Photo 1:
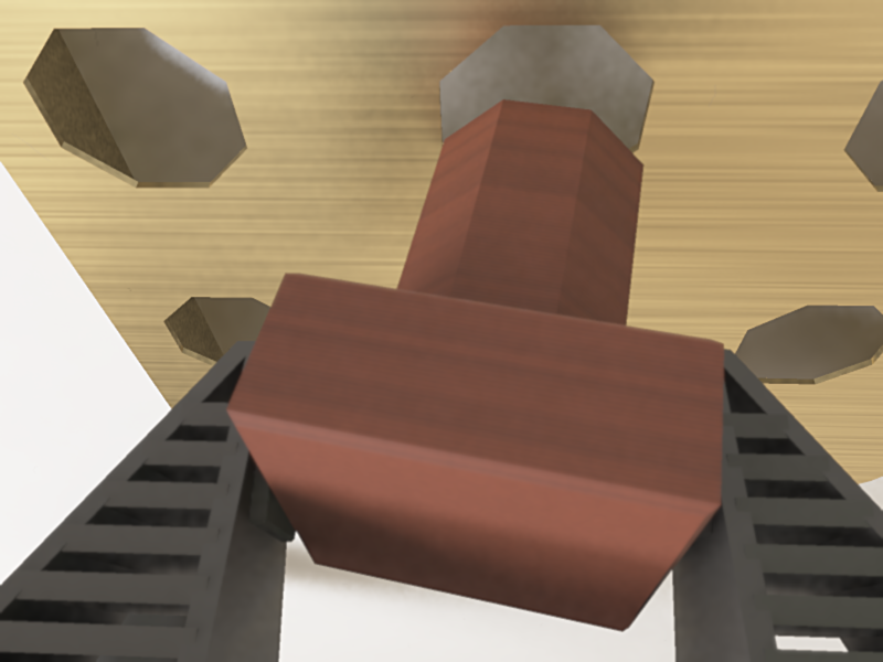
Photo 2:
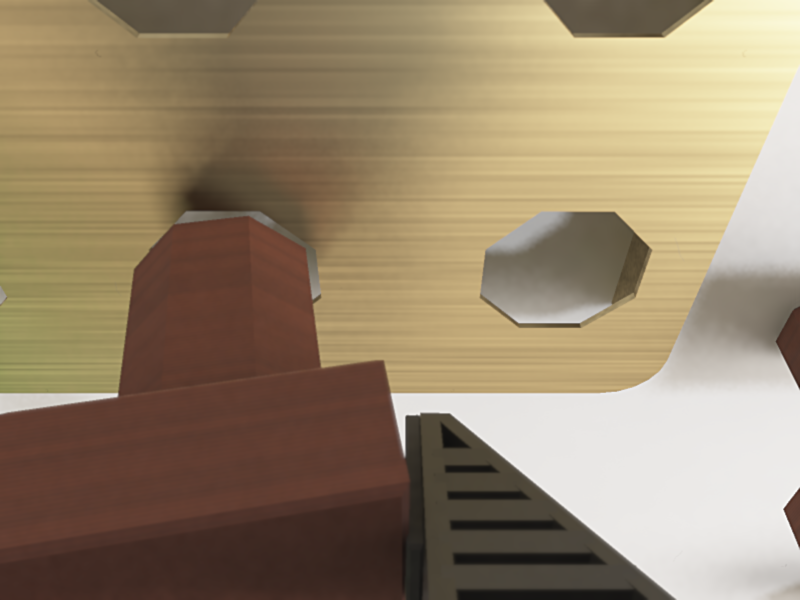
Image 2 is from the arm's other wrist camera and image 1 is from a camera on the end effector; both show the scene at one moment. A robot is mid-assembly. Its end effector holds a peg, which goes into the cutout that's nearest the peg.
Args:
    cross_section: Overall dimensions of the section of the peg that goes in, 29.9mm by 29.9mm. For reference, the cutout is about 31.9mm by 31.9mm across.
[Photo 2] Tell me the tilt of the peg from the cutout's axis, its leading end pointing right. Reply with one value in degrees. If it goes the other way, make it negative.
-10
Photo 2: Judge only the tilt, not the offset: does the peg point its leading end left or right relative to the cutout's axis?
Left
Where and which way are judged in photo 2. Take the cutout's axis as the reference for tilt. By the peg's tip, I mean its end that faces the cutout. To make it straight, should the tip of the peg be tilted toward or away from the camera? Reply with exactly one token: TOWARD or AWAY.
TOWARD
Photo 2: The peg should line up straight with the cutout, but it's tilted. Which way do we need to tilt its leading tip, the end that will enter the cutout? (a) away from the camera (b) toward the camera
b
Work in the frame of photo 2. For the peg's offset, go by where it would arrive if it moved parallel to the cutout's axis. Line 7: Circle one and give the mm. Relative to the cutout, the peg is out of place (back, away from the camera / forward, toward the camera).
Forward, toward the camera, 5.5 mm
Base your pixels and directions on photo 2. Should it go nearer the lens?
No
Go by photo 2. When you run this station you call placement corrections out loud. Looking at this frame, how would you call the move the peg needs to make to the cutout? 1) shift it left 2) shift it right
2
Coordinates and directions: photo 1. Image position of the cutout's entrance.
[542, 117]
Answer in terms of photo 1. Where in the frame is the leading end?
[540, 176]
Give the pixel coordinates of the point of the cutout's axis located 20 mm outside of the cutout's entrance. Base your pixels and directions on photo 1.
[547, 211]
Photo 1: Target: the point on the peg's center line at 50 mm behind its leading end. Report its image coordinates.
[478, 466]
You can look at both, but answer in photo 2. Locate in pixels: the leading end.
[227, 278]
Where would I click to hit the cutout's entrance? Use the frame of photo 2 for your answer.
[238, 274]
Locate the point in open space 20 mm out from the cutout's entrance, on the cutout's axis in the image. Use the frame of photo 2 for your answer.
[219, 353]
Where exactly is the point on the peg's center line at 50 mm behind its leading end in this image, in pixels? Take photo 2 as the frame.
[230, 534]
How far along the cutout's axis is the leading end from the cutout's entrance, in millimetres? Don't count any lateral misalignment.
7.1 mm
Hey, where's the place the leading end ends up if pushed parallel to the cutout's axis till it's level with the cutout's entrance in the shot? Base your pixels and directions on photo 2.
[233, 253]
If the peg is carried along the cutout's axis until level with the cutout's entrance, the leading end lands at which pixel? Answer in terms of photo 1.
[539, 145]
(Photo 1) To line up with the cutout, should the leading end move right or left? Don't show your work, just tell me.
Right
